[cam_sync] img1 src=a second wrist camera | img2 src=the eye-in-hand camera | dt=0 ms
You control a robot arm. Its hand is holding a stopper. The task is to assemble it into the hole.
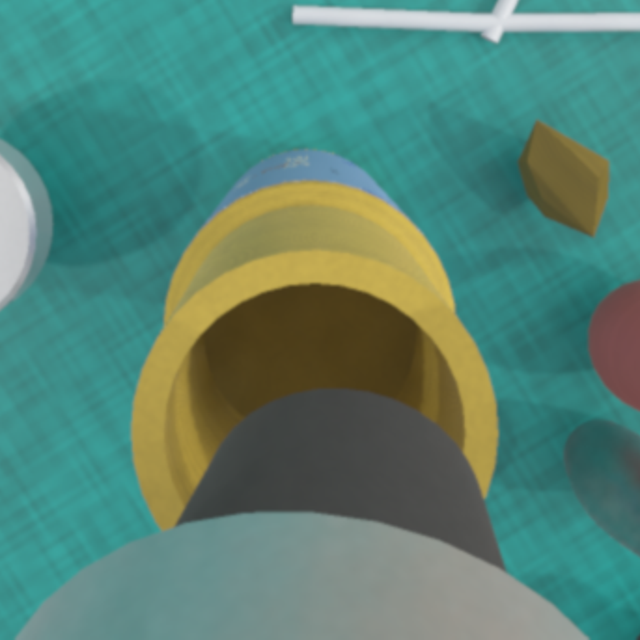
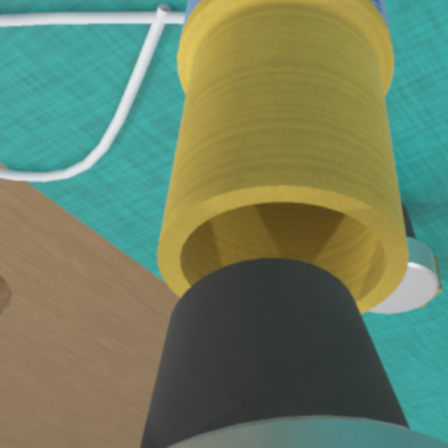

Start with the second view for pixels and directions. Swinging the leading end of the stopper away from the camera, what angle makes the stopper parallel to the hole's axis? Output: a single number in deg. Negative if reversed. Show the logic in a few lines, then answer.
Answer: If it were straight, the stopper would be seen about 62° from end-on
It's seen about 48° from end-on
Its rear end leans 62 - 48 = 14° closer to the camera, so its leading end points farther from the camera
Answer: -14
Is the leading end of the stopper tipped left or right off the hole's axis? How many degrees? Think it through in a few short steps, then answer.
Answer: Leading end at (264, 330)
10 mm back along its center line: (271, 404)
If it were straight, that would be at (261, 416)
The difference has a component of 9.5 px right
At about 9.4 px/mm, that's 9.5 / 9.4 = 1.0 mm
Its rear end leans asin(1.0 / 10) = 6° that way, so its leading end points left
Answer: Left, 6°
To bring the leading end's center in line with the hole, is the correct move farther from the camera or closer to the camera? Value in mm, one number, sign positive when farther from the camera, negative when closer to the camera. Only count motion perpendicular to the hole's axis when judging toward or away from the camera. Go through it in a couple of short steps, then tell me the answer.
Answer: The second view: leading end at (264, 330), hole at (283, 266)
The first view: leading end at (341, 514), hole at (314, 432)
Let g be the gap along the axis, d the offset away from the second view's camera, and s the offset to the right in the second view
s ≈ -2.1 mm
In the second view it looks 7.4 mm out along the axis: 0.83 g + 0.55 d + 0.01 s = 7.4
In the first view it looks 6.4 mm out along the axis: 0.33 g - 0.94 d - 0.07 s = 6.4
Solving: g = 10.8 mm, d = -2.9 mm
Answer: 2.9
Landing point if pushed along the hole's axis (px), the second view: (267, 253)
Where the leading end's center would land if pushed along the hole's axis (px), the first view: (336, 464)
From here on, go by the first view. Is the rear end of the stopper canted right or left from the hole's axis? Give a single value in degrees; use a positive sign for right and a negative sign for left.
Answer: -7
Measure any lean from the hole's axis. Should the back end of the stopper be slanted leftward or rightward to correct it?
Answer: It should be slanted rightward.
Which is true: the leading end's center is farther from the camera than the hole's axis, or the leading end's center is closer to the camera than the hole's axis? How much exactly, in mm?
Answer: Farther, 3.1 mm
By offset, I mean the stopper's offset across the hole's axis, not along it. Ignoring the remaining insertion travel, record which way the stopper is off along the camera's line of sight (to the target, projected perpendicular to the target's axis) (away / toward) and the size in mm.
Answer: Away, 3.1 mm
